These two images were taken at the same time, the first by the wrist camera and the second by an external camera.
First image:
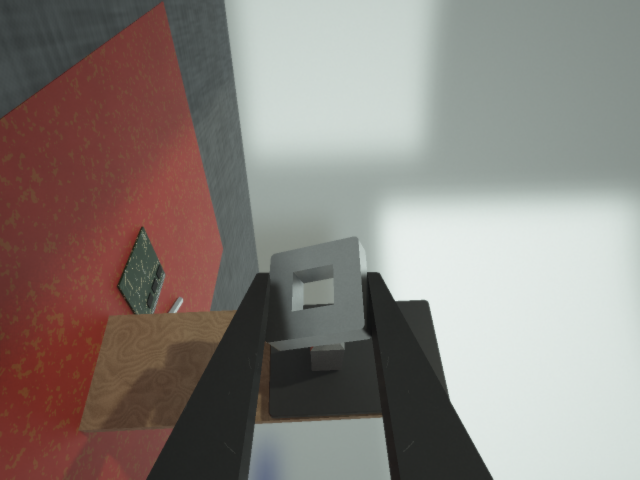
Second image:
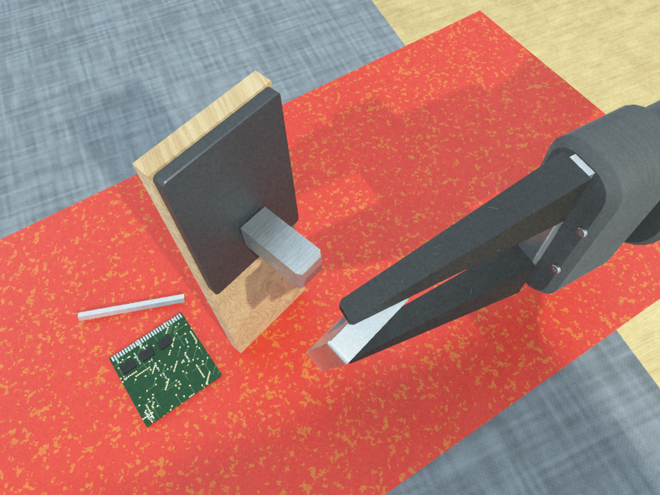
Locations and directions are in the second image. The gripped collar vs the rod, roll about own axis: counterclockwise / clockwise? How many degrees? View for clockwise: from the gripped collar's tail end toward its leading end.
2 deg clockwise
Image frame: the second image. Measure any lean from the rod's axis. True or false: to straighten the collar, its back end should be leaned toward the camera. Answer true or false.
true
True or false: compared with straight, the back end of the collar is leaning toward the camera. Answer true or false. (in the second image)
false
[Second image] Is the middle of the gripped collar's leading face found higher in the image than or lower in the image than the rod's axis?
lower
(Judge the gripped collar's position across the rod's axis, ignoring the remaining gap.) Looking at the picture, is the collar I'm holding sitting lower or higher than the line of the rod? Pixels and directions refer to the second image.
lower
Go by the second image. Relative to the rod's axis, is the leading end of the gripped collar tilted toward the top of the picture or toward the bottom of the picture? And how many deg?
8 deg up
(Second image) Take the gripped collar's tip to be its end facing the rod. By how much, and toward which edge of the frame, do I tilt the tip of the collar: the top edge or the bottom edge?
8° toward the bottom edge
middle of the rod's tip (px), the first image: (326, 332)
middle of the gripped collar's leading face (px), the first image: (322, 298)
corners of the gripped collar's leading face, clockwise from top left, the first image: (282, 266), (365, 248), (372, 338), (277, 351)
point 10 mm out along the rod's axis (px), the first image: (327, 324)
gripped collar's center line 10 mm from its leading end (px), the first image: (313, 288)
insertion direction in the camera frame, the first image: [0.00, 0.55, 0.84]
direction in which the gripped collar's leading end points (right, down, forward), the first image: [0.36, 0.52, 0.77]
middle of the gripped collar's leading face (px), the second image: (346, 317)
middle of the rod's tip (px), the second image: (312, 272)
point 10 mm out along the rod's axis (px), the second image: (328, 284)
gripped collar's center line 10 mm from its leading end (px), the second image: (362, 333)
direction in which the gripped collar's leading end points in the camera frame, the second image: [-0.68, -0.73, 0.02]
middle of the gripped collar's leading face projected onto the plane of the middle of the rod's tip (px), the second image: (304, 282)
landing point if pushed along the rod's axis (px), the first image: (322, 321)
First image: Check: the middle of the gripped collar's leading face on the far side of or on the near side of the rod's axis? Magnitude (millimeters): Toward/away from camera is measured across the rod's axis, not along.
5.5 mm to the far side
